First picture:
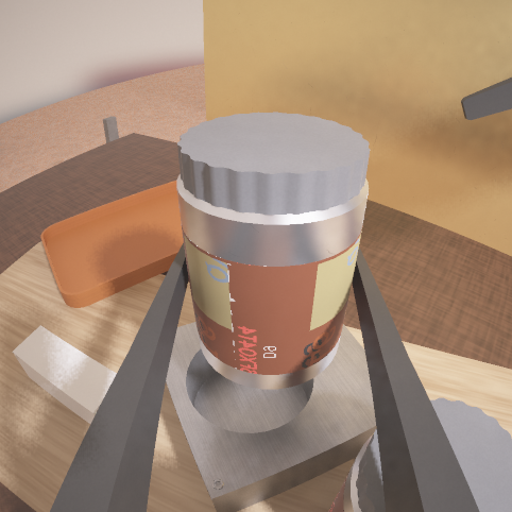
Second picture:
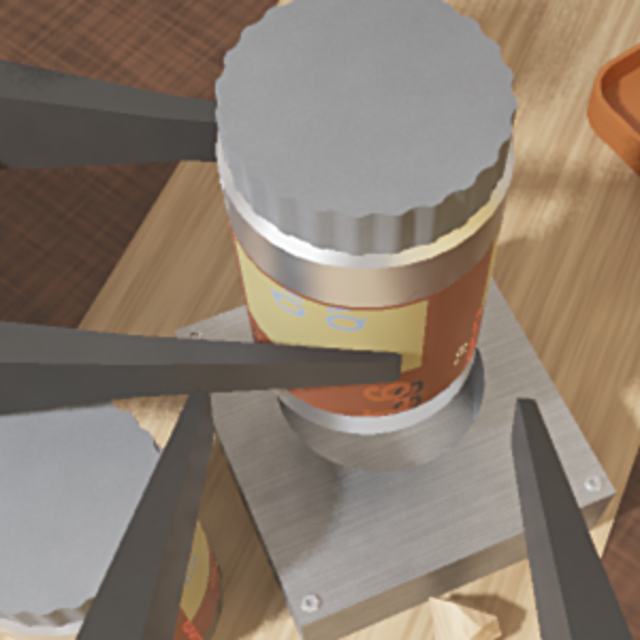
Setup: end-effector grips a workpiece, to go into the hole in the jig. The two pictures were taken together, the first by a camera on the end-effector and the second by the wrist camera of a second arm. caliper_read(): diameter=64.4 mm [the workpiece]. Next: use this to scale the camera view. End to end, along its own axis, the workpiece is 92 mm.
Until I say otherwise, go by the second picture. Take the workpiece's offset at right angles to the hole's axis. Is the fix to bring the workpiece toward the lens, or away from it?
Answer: Away from the lens, 10.2 mm.
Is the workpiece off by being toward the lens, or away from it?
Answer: Toward the lens, 10.2 mm.
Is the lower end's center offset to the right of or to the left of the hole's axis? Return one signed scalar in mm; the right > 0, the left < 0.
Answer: -4.7
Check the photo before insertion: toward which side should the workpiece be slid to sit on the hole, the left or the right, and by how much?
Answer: The right, 4.7 mm
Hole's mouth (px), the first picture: (249, 376)
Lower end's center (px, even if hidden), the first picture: (269, 333)
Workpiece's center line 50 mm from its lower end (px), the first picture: (271, 243)
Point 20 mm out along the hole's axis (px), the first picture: (248, 353)
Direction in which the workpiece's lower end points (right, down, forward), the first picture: [-0.03, 0.76, 0.65]
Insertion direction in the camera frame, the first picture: [-0.03, 0.76, 0.65]
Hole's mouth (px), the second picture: (380, 375)
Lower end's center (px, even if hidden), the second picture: (365, 337)
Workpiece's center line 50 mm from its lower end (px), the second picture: (365, 227)
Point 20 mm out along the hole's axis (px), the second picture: (381, 344)
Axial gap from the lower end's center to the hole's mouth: 40.2 mm
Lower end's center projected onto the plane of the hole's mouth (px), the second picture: (365, 402)
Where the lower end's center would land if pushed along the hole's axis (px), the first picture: (268, 383)
